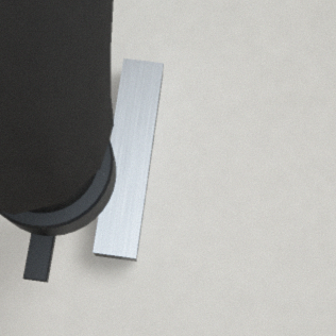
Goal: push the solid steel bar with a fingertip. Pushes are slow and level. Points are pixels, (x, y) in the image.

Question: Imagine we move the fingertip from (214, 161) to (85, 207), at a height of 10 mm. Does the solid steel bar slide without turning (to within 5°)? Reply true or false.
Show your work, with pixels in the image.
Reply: In the image, it goes mostly left.
The center of mass is at (130, 158).
The push's line passes below the center of mass.
Pushing left, below the center of mass, turns it clockwise.
Answer: false
